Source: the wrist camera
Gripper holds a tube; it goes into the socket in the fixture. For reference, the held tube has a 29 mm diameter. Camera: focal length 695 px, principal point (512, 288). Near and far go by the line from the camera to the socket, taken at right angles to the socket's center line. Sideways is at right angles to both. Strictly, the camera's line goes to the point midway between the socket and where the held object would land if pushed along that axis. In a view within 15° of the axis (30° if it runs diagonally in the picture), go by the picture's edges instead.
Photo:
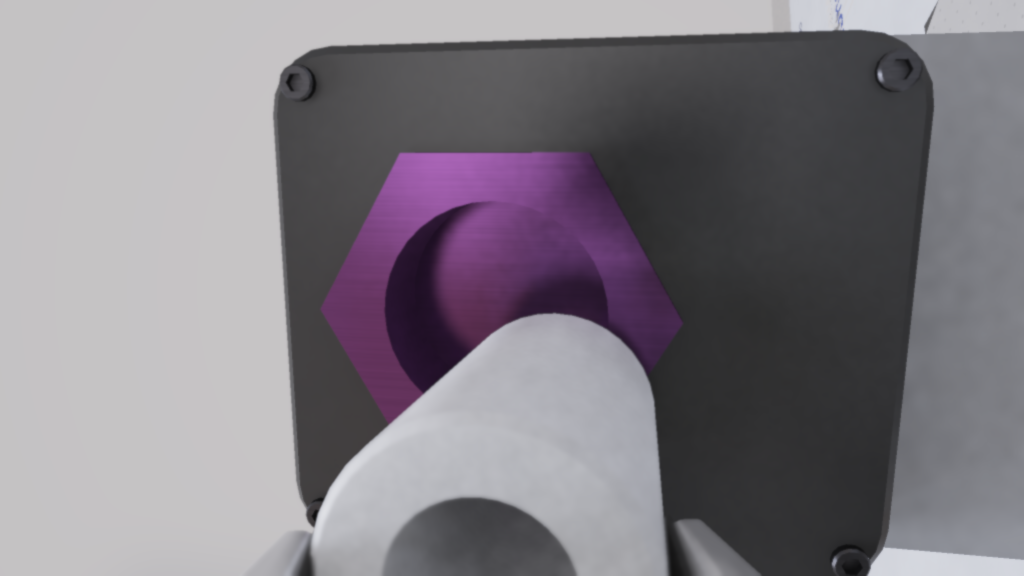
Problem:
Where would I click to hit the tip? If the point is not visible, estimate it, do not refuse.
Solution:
(553, 411)
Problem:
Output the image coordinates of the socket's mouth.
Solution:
(493, 315)
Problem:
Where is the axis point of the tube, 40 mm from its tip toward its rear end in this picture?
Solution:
(501, 541)
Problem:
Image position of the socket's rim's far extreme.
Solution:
(444, 408)
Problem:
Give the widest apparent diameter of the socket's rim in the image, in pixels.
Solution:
228 px
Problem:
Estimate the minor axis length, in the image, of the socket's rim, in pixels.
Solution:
216 px
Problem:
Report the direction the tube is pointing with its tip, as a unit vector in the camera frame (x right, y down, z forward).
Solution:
[0.18, -0.12, 0.98]
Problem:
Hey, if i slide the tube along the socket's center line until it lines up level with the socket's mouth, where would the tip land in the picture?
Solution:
(556, 402)
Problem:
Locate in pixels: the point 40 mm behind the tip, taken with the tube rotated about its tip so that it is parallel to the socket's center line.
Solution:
(502, 568)
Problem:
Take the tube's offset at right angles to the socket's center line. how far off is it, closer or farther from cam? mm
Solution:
farther, 7.1 mm
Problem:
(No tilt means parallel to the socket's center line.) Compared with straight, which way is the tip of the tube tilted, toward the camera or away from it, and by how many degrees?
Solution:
Away from the camera, 3°
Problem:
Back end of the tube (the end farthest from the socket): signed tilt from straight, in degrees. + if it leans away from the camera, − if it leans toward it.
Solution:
-3°
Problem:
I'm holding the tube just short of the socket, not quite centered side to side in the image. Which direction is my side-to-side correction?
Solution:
Leftward.
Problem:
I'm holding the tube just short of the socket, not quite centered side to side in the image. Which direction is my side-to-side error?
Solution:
Rightward.
